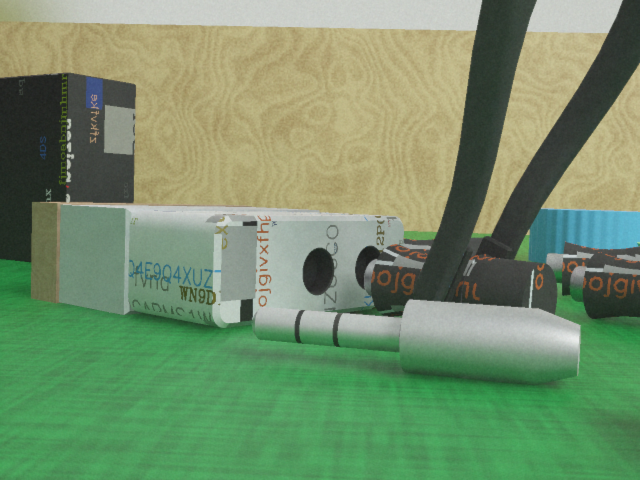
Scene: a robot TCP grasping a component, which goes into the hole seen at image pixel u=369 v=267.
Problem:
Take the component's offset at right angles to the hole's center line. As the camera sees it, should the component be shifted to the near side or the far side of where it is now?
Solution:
the far side
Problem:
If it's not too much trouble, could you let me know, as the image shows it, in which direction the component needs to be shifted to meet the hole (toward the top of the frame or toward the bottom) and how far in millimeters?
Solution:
Toward the top of the frame, 2.5 mm
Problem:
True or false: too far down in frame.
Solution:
True
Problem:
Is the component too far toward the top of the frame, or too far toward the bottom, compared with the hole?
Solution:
Too far toward the bottom
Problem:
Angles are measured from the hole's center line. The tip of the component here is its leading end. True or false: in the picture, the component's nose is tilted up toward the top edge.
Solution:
True
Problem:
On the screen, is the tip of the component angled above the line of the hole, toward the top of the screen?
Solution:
Yes
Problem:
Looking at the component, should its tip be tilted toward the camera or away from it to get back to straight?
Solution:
away
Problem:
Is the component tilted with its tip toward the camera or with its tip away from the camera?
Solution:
It's tilted 2° with its tip toward the camera.
